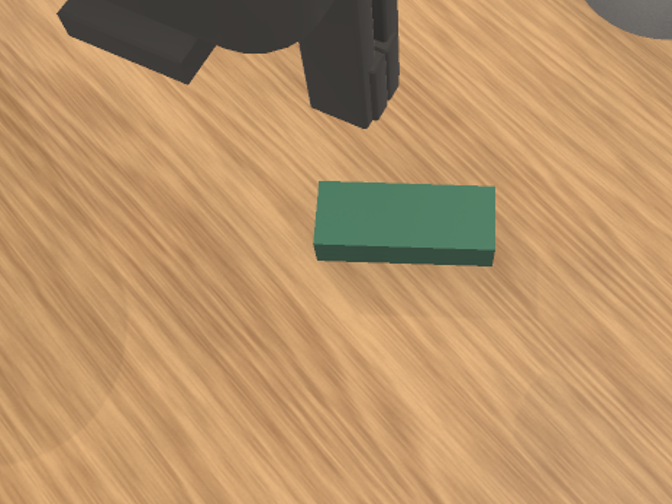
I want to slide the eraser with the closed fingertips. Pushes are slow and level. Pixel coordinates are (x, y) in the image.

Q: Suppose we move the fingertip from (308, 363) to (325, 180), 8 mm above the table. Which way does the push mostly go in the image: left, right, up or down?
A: up

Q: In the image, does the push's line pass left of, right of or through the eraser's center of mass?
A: Left of it

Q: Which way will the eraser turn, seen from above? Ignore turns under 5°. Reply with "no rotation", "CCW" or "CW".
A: CW
